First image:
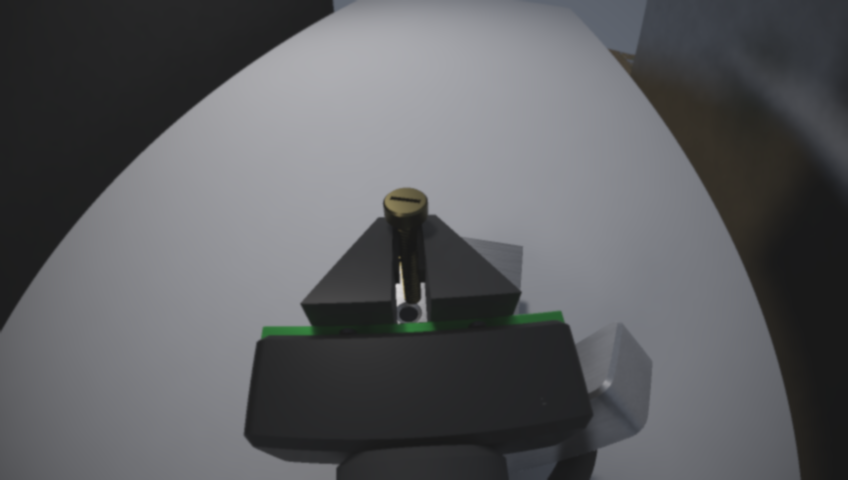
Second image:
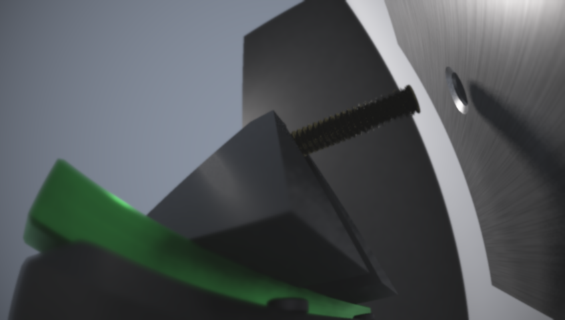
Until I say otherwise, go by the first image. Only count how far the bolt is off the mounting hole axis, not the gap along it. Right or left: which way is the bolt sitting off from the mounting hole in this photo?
right
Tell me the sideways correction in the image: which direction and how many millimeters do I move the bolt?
Left, 2.4 mm
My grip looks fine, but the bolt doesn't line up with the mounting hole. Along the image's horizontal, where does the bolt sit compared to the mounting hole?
To the right of it.
